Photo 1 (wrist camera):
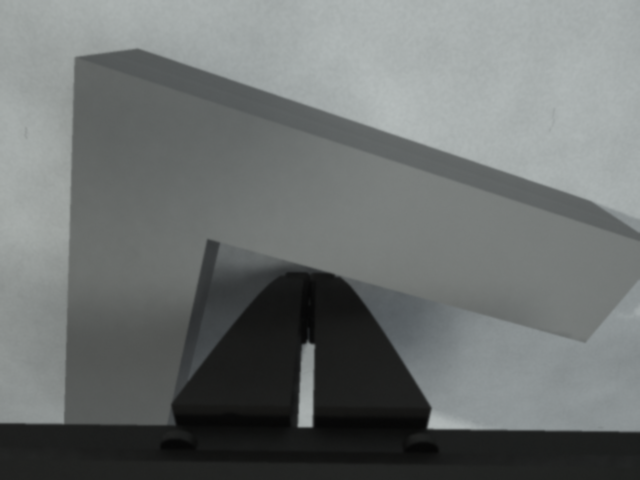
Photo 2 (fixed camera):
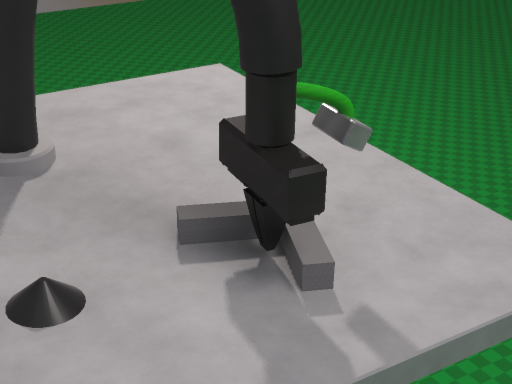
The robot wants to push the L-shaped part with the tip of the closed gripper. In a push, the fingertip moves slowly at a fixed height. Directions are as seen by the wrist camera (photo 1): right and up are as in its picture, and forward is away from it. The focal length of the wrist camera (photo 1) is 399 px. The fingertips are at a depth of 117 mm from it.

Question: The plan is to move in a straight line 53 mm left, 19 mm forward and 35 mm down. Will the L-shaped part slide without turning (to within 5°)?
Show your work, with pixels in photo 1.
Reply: The push goes from (310, 283) to (154, 381).
In photo 1, it goes mostly left.
The center of mass is at (258, 268). Projected to the push's height, it's at (261, 256).
The push's line passes below the center of mass.
Pushing left, below the center of mass, turns it clockwise.
Answer: No
